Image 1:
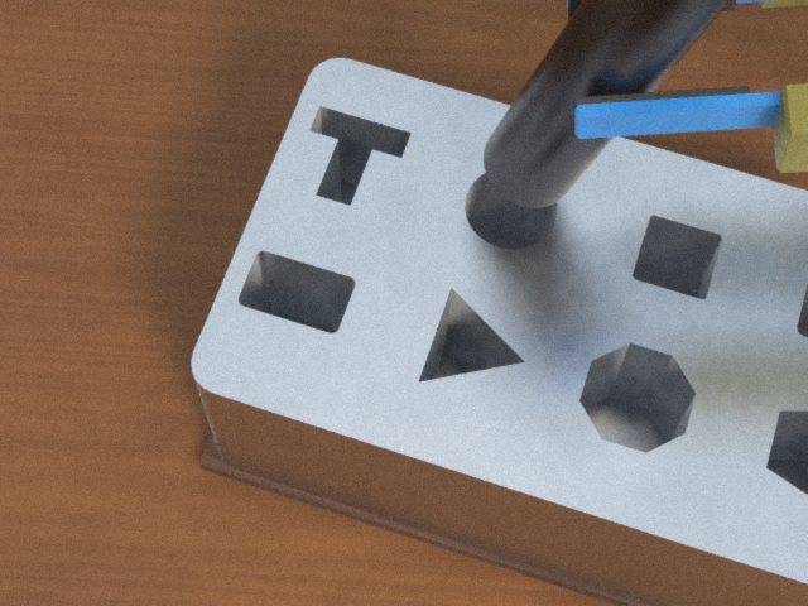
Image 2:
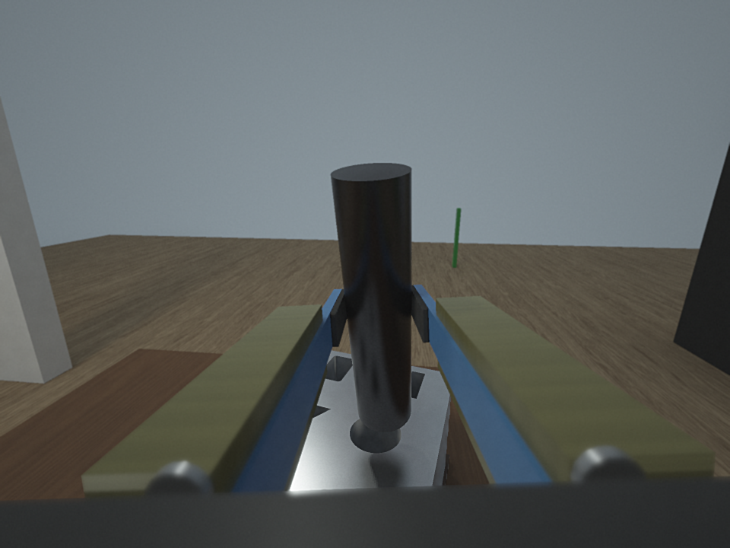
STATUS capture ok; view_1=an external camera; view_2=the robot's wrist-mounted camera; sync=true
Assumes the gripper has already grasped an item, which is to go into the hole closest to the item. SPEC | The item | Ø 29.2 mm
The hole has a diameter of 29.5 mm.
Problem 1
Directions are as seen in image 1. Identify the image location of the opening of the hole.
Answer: x=511, y=207
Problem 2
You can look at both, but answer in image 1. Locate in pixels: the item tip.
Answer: x=528, y=164
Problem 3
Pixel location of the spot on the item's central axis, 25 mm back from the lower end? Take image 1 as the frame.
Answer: x=556, y=128
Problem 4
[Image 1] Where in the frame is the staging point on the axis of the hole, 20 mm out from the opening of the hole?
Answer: x=516, y=176
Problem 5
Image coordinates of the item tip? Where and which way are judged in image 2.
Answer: x=384, y=408
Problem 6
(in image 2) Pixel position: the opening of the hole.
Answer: x=375, y=432
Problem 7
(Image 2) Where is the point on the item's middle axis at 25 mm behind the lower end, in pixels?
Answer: x=382, y=374
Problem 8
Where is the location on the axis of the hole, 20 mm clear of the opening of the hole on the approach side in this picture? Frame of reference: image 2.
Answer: x=375, y=402
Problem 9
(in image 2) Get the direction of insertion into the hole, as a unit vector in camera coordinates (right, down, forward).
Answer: [0.00, 0.96, 0.27]
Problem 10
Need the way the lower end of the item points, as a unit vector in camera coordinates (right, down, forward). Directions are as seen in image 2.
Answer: [0.07, 0.87, 0.48]
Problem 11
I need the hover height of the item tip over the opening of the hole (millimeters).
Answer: 19.8
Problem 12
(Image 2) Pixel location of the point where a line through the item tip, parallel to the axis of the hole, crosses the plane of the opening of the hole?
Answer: x=383, y=438
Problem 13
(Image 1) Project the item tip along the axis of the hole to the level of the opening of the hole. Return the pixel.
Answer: x=523, y=194
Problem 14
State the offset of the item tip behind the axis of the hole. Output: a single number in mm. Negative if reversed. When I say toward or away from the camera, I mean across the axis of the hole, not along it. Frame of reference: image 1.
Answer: 5.3
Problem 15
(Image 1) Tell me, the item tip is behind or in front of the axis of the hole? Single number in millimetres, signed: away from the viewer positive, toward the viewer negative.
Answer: 5.3
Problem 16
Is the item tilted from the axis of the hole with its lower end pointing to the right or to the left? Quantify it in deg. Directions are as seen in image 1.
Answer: 14° left
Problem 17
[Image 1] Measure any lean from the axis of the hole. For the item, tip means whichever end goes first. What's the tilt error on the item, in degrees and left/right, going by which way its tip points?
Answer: 14° left
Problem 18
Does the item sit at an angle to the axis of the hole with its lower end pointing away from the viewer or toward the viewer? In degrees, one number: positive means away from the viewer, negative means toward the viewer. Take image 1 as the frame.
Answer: 1
